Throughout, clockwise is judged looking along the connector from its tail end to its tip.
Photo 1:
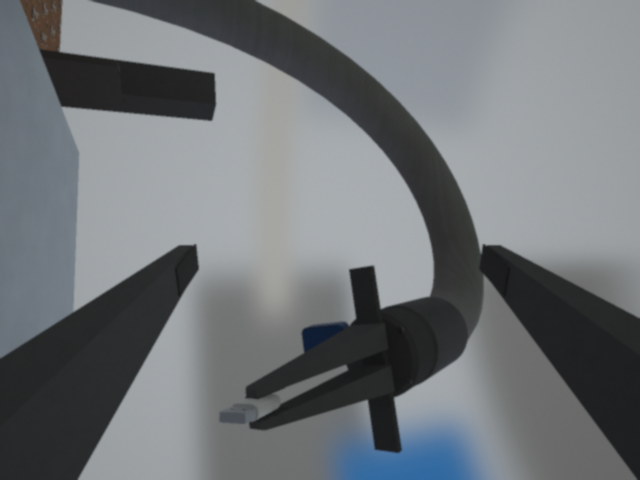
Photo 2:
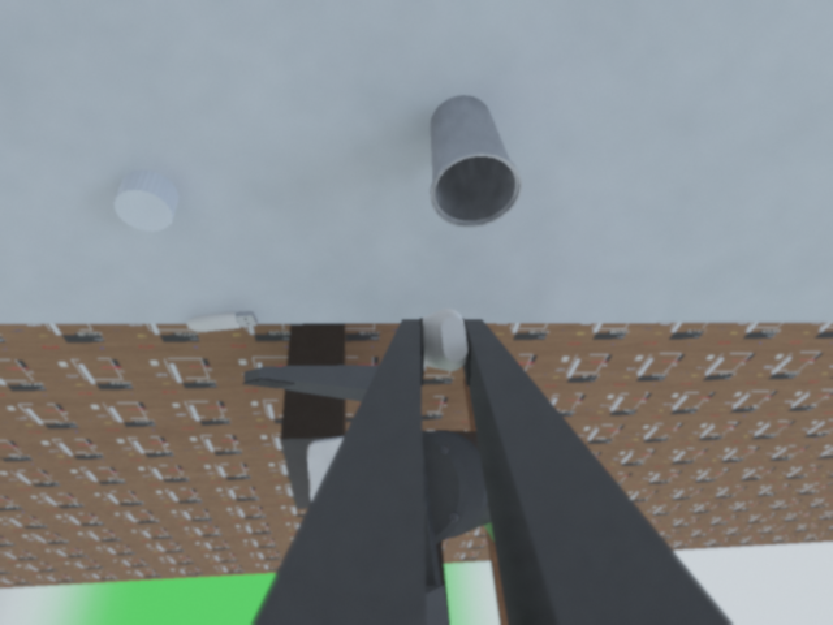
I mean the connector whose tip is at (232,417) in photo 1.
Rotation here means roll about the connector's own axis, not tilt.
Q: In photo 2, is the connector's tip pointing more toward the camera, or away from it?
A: Away

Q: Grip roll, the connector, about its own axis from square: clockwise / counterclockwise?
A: Counterclockwise
